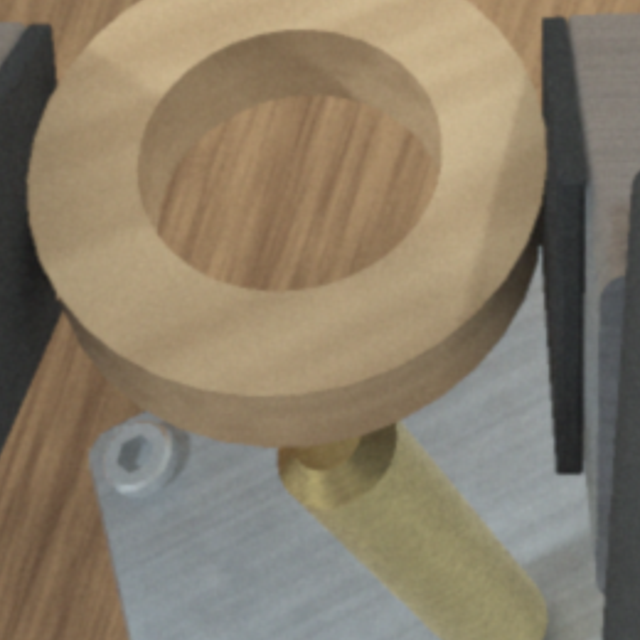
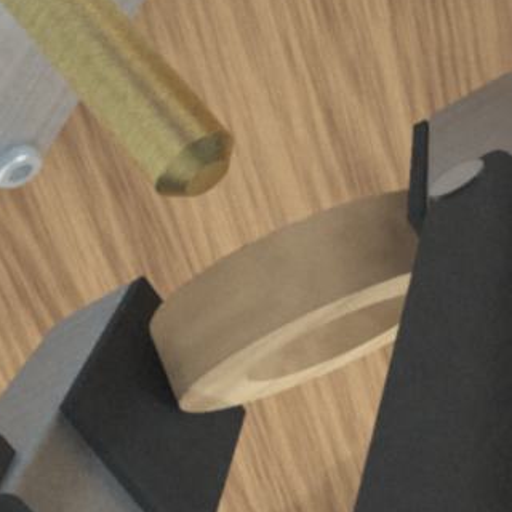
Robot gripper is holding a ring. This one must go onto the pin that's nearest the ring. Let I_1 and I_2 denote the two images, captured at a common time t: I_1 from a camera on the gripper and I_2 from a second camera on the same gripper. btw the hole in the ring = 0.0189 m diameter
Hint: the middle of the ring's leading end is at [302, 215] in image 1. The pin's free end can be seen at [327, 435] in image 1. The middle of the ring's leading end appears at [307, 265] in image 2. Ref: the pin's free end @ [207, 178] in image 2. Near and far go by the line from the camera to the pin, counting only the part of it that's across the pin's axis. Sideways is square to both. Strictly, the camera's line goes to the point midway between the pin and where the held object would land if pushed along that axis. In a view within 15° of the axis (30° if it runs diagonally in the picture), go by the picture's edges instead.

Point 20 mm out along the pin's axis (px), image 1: [204, 302]
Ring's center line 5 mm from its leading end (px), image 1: [295, 178]
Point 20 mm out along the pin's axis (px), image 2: [342, 338]
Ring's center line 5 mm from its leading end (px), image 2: [326, 309]
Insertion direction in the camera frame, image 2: [-0.67, -0.70, 0.26]
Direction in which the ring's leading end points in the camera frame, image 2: [-0.44, -0.86, 0.26]
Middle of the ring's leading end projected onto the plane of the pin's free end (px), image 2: [252, 201]
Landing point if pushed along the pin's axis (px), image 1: [349, 277]
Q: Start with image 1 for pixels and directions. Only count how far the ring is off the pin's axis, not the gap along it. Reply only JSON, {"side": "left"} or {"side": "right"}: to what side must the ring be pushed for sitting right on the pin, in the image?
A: {"side": "left"}
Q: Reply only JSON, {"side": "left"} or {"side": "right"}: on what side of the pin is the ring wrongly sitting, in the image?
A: {"side": "right"}
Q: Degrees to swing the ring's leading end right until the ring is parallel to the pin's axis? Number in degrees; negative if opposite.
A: 12
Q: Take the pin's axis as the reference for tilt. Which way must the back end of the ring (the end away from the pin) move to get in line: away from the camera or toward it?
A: Away from the camera
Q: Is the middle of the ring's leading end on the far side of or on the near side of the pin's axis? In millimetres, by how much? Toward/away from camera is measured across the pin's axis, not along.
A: 8.5 mm to the far side
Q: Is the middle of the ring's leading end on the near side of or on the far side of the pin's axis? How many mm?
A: 8.5 mm to the far side
